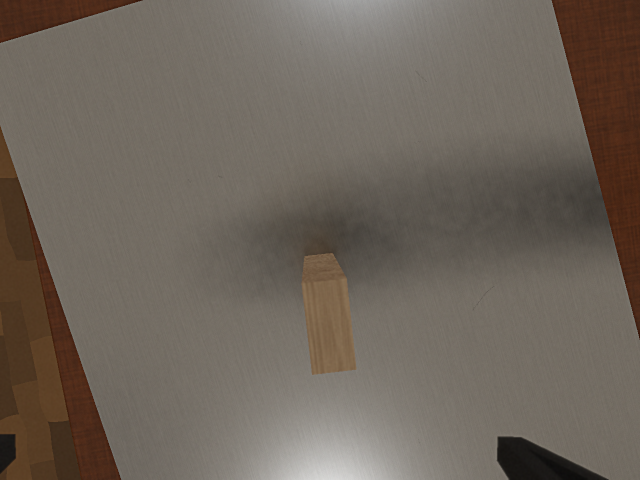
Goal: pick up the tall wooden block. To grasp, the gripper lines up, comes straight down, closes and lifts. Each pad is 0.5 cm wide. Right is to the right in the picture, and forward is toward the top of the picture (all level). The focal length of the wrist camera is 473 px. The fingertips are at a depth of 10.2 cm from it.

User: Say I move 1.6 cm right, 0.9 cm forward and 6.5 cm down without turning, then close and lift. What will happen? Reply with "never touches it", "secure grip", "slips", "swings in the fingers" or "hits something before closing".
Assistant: secure grip
